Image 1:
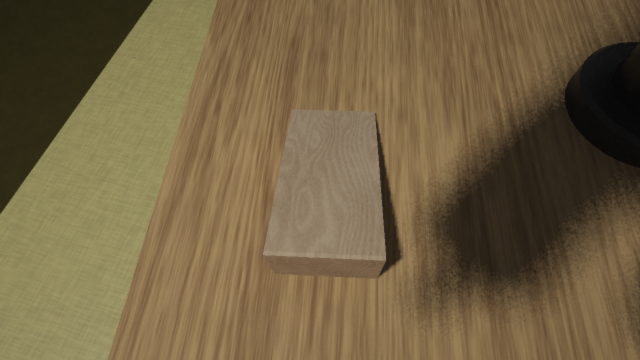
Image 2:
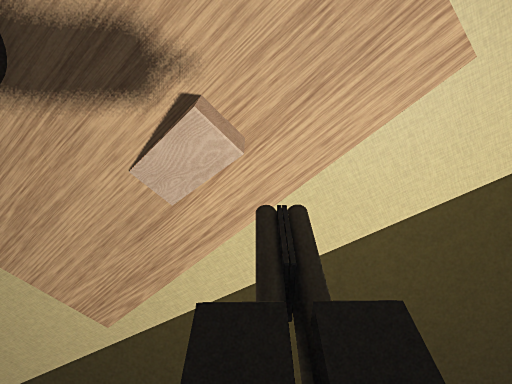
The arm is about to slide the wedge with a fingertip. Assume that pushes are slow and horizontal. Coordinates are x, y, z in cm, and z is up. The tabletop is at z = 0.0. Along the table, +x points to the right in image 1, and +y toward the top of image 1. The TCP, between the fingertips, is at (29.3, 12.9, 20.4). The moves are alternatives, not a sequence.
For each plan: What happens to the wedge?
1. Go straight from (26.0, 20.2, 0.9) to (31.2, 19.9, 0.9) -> It slides, and turns counterclockwise by about 30° (seen from above).
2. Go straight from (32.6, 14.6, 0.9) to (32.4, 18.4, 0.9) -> It slides, and turns counterclockwise by about 10° (seen from above).
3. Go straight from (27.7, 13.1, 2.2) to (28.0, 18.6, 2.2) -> It slides, and turns clockwise by about 15° (seen from above).
